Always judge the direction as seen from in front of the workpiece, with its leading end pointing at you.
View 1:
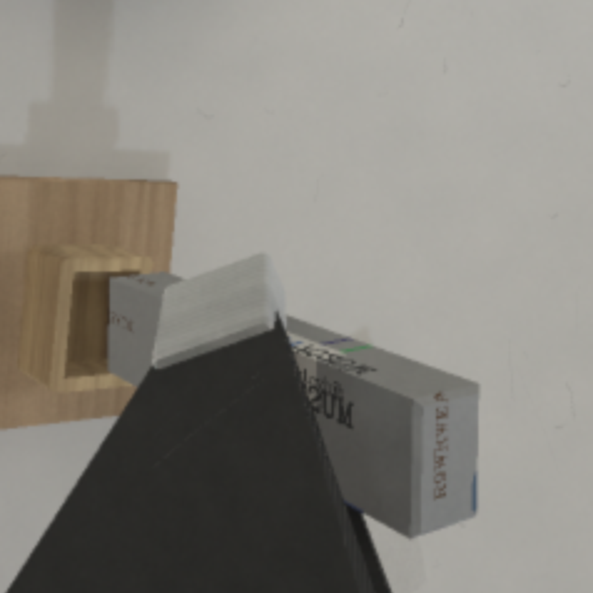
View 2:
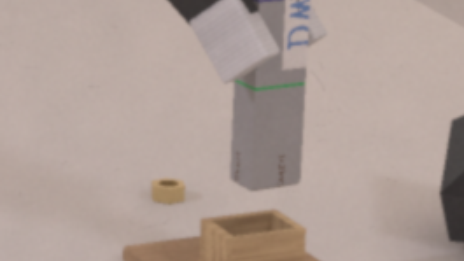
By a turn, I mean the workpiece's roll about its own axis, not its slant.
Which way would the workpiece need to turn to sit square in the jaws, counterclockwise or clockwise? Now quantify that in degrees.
clockwise, 27 degrees
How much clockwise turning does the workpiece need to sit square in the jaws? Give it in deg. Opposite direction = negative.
27
